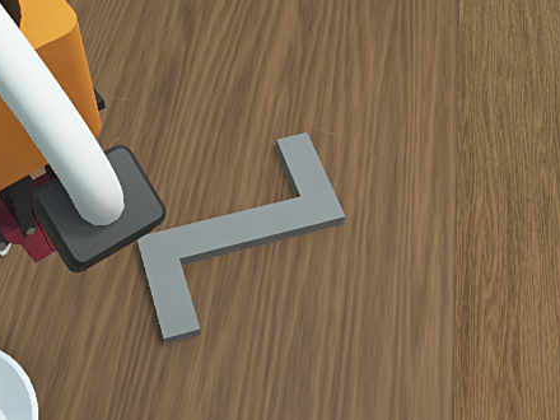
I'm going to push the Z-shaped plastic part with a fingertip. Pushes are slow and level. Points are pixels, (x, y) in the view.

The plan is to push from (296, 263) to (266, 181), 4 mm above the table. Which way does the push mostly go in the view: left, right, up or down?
up

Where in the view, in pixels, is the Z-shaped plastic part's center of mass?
(241, 230)

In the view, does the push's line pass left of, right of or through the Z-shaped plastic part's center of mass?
Right of it

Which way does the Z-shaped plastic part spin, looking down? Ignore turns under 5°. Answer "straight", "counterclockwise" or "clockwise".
counterclockwise
